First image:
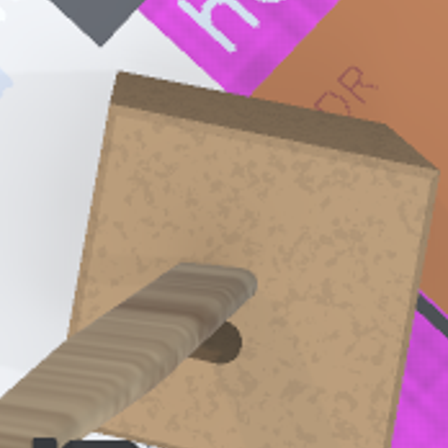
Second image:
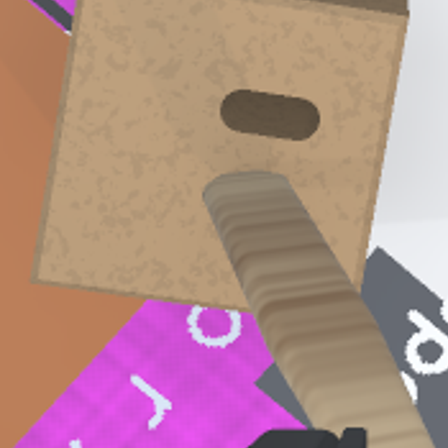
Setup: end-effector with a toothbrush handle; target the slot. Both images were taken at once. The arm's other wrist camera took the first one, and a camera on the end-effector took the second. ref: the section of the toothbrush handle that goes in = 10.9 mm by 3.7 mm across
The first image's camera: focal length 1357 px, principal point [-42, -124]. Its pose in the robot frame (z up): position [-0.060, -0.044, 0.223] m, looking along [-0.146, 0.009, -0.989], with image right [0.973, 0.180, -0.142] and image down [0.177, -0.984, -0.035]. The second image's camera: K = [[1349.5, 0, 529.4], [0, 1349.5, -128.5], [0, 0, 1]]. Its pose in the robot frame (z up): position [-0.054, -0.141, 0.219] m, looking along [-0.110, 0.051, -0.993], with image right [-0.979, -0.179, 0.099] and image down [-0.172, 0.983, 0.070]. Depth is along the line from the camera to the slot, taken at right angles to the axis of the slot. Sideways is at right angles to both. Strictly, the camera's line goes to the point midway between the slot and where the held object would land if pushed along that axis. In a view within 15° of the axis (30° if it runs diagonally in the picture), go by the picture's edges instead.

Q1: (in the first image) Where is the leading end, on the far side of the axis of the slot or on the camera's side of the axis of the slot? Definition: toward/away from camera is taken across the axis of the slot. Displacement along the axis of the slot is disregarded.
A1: Camera's side
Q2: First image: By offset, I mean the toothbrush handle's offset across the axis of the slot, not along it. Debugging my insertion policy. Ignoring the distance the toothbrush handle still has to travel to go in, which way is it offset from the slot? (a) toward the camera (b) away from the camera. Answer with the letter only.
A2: a
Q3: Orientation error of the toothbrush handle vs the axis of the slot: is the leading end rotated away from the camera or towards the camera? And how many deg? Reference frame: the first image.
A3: Away, 5.1 deg
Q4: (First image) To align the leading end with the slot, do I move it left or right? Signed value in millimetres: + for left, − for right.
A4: 4.9
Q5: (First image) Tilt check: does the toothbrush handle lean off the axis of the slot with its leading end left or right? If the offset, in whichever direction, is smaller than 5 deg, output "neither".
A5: Right
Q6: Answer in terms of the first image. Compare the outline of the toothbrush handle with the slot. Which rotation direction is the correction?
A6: Clockwise
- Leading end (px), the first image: [221, 274]
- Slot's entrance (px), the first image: [191, 335]
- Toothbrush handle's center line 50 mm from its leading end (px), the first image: [99, 371]
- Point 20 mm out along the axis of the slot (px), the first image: [196, 387]
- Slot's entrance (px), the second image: [270, 115]
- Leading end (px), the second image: [240, 180]
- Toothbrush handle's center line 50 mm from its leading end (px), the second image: [329, 348]
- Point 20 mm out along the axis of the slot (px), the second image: [254, 157]
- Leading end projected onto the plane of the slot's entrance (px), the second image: [241, 177]
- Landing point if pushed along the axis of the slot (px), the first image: [221, 272]
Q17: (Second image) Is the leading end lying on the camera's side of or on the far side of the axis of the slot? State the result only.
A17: Far side
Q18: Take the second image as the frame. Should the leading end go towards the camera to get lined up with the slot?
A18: Yes
